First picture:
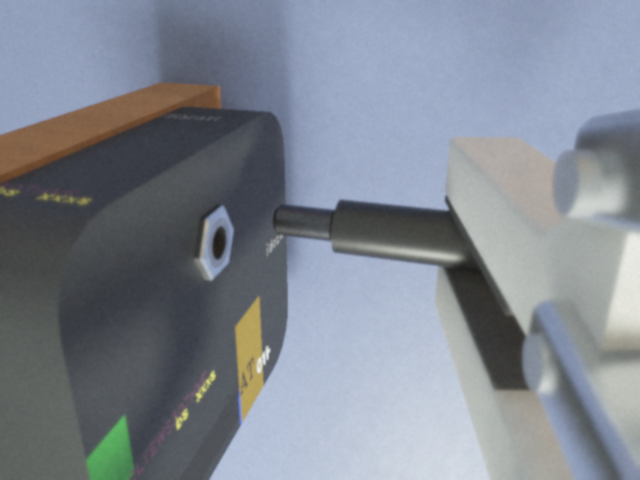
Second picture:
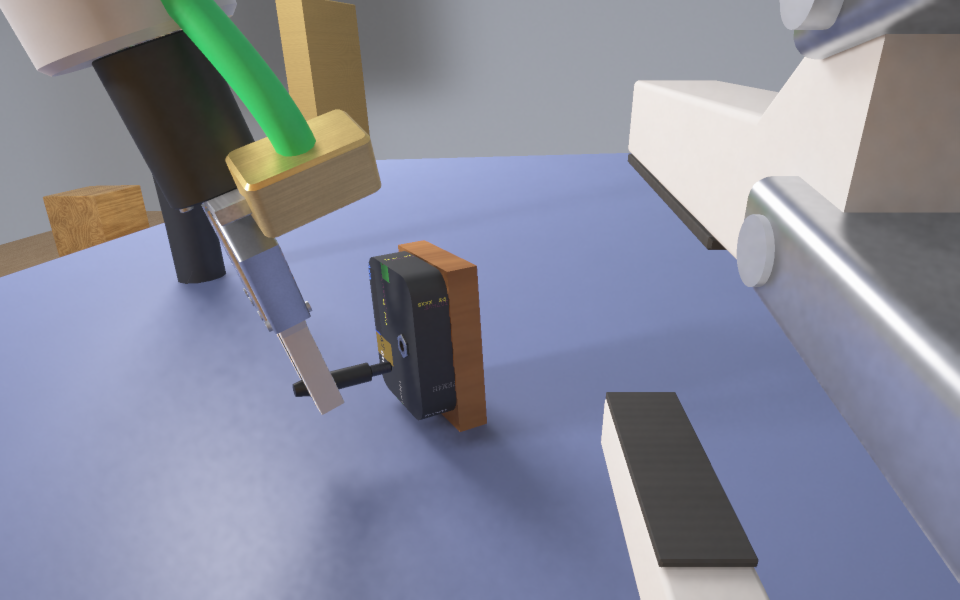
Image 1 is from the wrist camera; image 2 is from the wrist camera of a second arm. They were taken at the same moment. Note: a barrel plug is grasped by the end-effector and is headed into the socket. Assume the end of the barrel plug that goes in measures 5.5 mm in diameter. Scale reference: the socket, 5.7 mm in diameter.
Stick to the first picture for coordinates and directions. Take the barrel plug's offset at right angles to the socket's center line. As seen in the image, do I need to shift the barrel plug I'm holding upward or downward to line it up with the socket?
downward
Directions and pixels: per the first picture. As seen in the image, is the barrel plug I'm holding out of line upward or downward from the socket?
upward
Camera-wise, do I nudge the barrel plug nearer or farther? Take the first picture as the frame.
nearer
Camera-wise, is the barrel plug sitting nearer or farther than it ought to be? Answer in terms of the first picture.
farther
